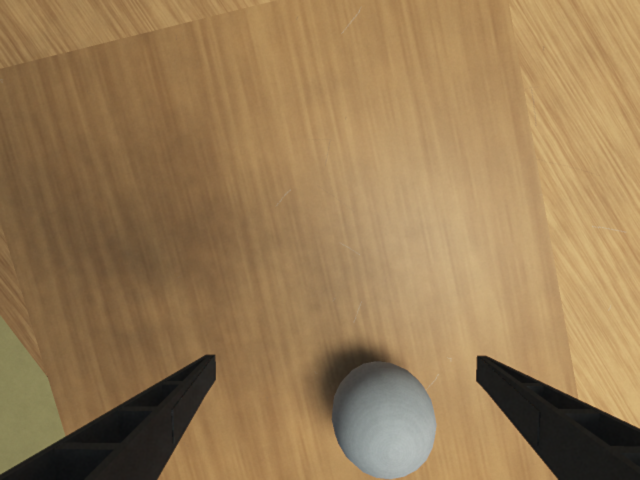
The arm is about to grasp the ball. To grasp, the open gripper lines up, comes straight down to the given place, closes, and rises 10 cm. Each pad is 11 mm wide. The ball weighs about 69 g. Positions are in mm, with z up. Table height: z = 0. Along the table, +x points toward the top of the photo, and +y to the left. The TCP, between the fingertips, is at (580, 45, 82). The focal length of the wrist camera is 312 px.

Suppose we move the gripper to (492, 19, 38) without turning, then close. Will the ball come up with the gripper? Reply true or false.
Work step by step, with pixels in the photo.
Open fingertips: (290, 477) and (479, 478)
Their height above the table: 38 mm
Way in: clear.
The fingers overlap it by 5 mm from their tips.
They meet a corner or a slope.
That's too steep for friction to hold.
Answer: false

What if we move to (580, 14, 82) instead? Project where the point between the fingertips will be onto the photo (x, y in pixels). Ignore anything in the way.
(419, 367)

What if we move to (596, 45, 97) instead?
(348, 346)

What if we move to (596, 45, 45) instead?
(340, 306)

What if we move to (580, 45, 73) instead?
(344, 357)
